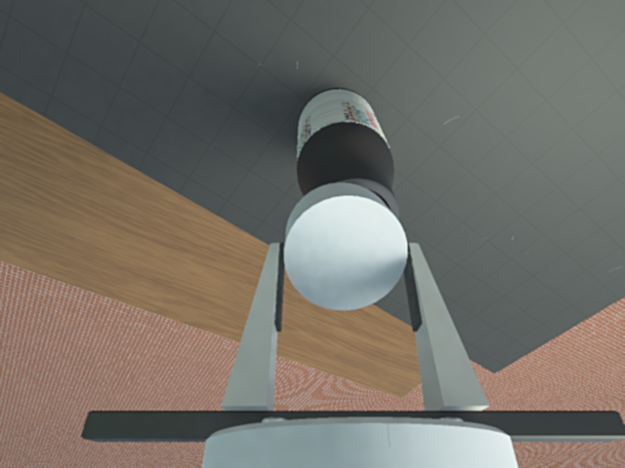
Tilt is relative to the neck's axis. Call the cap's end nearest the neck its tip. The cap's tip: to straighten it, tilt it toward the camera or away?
Toward, by 15°.
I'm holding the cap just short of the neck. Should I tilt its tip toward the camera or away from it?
Toward the camera.
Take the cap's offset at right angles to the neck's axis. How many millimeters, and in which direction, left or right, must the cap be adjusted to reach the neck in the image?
6 mm, right
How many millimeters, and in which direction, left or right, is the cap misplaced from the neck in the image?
6 mm, left
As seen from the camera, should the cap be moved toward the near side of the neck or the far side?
far
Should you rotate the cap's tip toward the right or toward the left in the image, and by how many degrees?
Toward the right, 4°
